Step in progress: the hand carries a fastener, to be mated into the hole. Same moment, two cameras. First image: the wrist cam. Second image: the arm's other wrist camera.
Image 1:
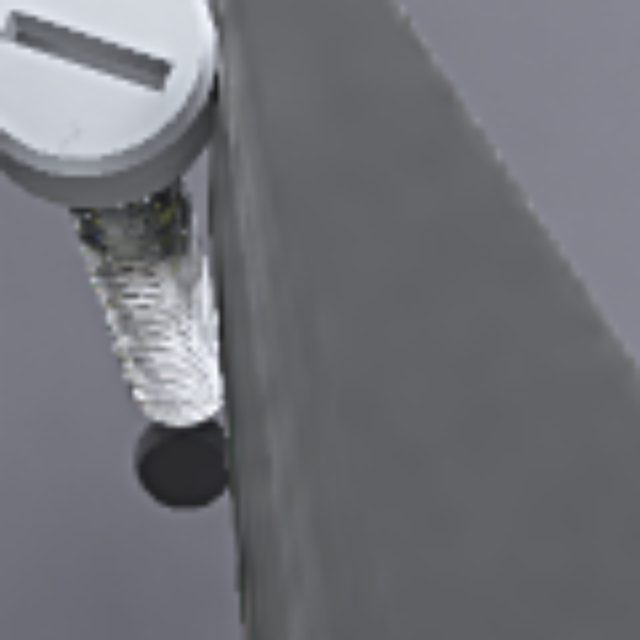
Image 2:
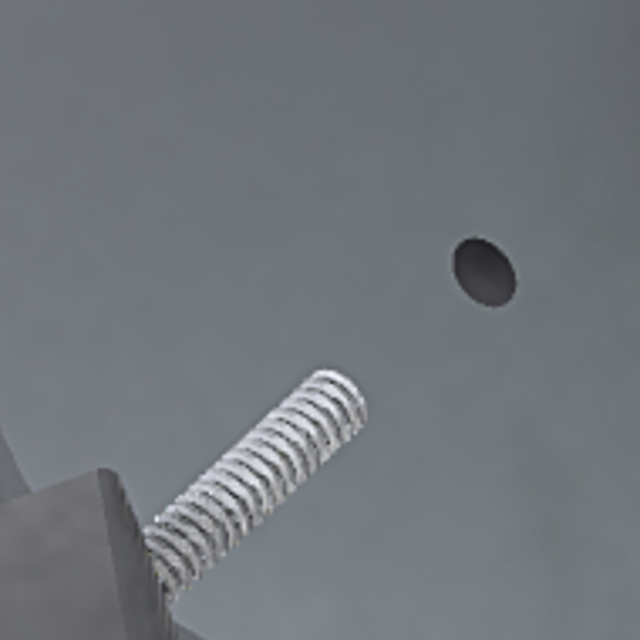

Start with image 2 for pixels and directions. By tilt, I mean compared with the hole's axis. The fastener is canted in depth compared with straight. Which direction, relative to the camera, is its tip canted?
Toward the camera
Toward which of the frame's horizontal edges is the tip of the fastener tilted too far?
Toward the top edge
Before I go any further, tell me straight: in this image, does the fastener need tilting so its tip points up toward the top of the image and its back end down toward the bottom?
No
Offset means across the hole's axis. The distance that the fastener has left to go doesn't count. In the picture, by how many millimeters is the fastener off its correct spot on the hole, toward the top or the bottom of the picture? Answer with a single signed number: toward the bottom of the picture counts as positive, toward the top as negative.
+0.7 mm
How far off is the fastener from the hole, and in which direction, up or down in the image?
0.7 mm down
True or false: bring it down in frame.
False
